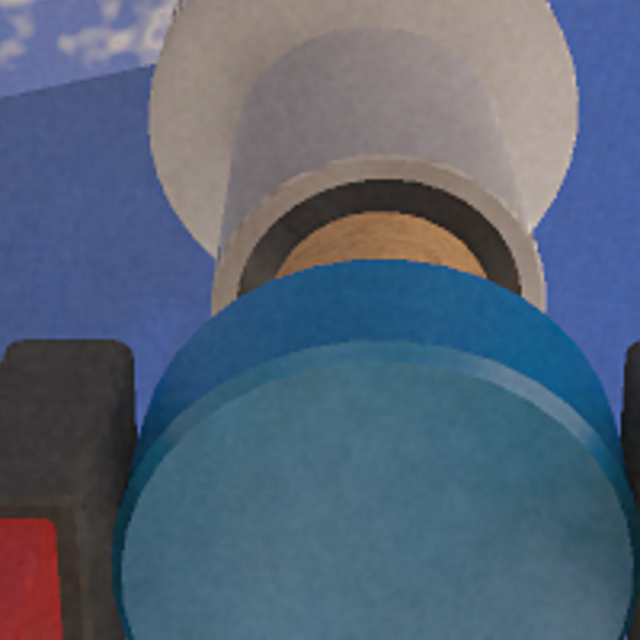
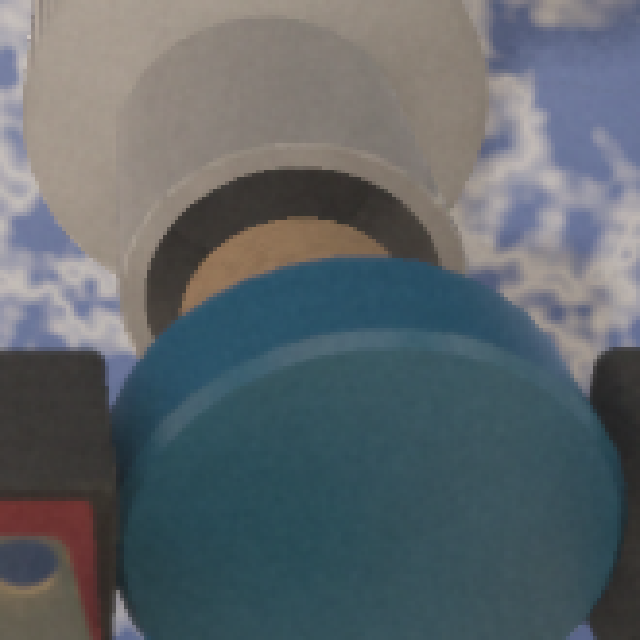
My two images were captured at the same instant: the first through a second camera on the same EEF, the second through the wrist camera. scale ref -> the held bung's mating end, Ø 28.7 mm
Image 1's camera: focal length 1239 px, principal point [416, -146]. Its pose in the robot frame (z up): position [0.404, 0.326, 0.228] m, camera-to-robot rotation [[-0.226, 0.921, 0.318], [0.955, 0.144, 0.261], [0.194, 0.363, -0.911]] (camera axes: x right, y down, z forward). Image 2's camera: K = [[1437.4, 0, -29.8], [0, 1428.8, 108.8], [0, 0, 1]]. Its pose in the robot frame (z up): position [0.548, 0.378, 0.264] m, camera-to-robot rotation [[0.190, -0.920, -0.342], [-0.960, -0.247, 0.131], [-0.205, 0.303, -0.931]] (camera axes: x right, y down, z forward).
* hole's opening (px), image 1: [379, 308]
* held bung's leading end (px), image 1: [381, 311]
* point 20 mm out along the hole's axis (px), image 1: [390, 447]
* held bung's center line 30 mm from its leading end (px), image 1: [378, 547]
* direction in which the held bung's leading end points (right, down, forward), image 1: [-0.02, -0.25, 0.97]
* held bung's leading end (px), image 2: [293, 315]
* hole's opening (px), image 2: [292, 296]
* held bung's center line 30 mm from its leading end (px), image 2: [359, 521]
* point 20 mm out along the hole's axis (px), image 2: [320, 419]
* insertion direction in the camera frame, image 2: [0.08, -0.42, 0.90]
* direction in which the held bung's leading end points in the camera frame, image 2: [0.03, -0.42, 0.91]
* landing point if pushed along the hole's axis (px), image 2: [291, 304]
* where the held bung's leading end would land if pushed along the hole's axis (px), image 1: [380, 299]
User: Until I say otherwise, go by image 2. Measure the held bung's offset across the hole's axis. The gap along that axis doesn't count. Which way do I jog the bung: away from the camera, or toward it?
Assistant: toward
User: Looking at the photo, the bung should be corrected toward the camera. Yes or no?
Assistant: Yes
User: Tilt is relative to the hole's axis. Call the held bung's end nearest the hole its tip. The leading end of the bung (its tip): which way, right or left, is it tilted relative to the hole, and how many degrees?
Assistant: Left, 3°
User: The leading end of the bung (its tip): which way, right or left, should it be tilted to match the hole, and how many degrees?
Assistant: Right, 3°
